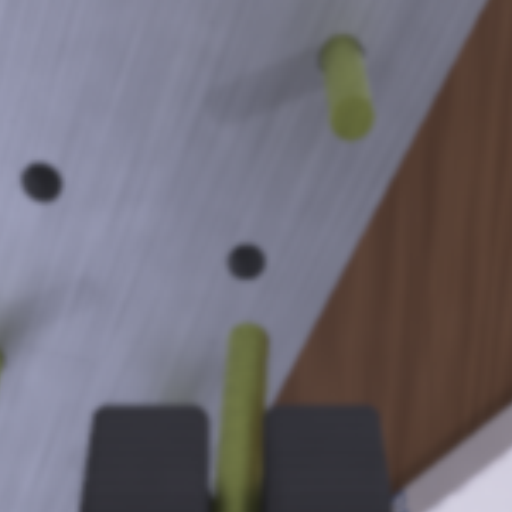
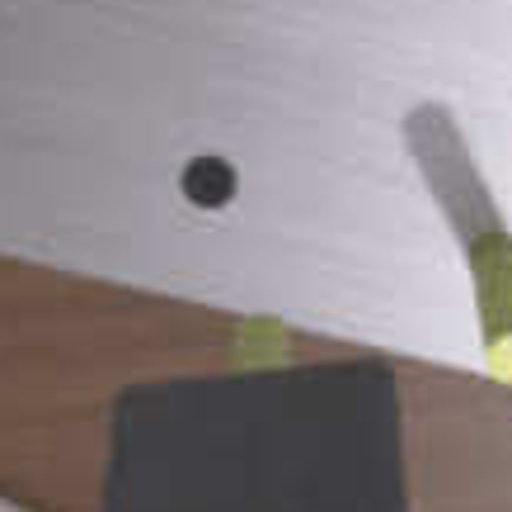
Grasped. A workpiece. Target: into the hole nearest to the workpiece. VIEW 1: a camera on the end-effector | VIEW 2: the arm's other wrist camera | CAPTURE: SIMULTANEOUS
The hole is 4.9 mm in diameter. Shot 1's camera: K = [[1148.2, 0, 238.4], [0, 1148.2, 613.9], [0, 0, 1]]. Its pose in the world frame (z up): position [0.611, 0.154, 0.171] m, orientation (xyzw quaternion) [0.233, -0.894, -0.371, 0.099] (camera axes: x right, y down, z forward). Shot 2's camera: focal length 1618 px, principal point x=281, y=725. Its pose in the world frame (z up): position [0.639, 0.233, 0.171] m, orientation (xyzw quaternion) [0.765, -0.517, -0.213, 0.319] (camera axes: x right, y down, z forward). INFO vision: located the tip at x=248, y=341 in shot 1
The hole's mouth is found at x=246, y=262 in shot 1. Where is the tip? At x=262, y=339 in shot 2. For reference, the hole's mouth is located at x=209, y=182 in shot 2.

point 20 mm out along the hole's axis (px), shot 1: x=248, y=352
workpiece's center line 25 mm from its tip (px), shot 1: x=237, y=494
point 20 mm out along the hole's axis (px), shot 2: x=201, y=308
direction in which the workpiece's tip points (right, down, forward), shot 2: [0.01, -0.67, 0.74]
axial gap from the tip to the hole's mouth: 25 mm
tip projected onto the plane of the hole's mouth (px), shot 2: x=264, y=174
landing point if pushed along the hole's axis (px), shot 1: x=246, y=225

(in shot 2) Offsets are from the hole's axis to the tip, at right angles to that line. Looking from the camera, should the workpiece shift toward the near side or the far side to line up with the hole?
Far side

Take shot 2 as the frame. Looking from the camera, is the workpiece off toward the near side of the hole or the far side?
Near side

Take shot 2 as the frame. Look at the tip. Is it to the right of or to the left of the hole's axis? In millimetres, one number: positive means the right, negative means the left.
5

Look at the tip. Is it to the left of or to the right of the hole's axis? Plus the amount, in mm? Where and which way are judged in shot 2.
right, 5 mm

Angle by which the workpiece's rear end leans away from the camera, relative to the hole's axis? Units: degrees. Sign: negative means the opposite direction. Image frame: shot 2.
-3
